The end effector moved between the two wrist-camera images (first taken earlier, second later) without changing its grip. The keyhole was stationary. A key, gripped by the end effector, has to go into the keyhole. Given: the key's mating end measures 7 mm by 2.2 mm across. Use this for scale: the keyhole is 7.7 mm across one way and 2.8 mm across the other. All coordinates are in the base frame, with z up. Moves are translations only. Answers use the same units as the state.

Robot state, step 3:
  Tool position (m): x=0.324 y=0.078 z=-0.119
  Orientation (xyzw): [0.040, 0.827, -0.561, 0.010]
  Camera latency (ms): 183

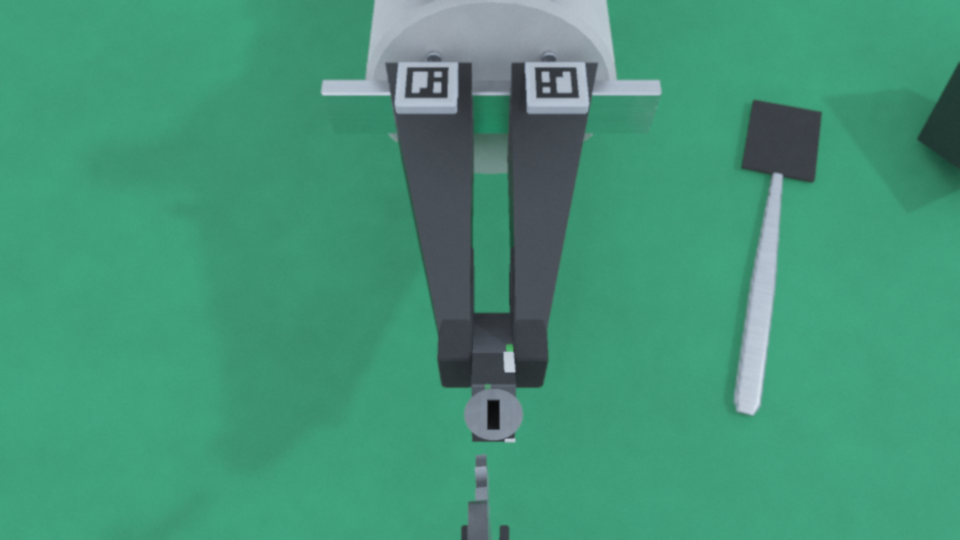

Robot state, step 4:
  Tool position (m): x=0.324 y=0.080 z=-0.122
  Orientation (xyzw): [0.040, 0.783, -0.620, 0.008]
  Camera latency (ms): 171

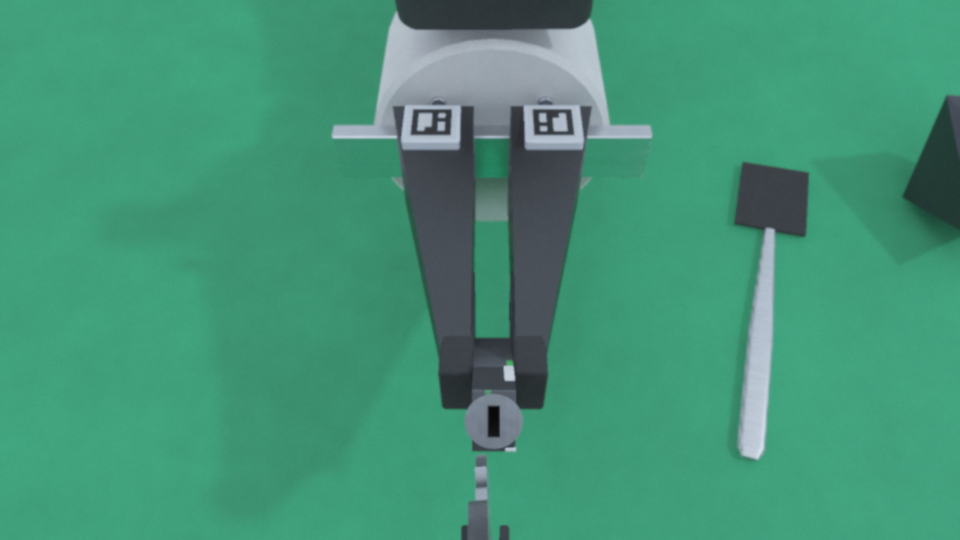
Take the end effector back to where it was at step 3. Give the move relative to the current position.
x=0.000 y=-0.002 z=0.003
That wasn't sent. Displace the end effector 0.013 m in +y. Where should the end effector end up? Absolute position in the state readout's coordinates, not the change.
x=0.324 y=0.093 z=-0.122
